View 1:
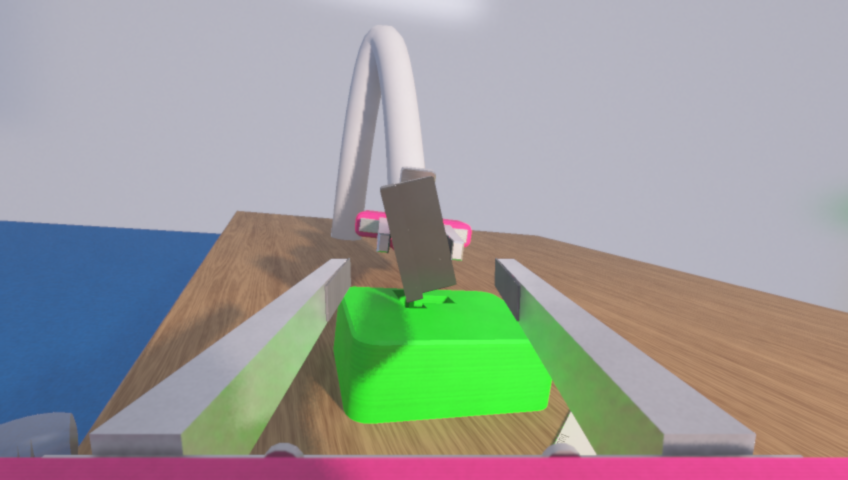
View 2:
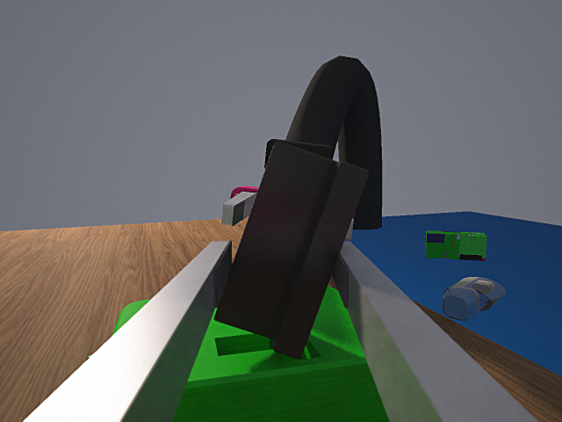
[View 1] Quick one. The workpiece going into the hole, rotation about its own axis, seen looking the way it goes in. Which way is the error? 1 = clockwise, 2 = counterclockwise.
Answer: 1
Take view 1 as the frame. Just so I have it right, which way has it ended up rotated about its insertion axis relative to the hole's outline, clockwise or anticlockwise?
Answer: Clockwise
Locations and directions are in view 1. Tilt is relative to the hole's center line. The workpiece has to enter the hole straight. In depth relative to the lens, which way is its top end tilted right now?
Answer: Toward the lens
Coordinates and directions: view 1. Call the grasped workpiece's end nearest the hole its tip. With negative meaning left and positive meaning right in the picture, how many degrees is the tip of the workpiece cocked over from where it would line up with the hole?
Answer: 19°
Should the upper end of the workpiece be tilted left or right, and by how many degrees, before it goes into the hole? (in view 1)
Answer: Right, 19 degrees
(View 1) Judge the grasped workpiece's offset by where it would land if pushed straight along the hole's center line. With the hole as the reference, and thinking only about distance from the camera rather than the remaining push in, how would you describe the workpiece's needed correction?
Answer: Closer to the camera
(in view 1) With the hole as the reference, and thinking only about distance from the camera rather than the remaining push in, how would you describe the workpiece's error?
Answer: Further from the camera than the target
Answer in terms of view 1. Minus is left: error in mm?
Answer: 2 mm
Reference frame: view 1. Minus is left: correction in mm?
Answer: -2 mm
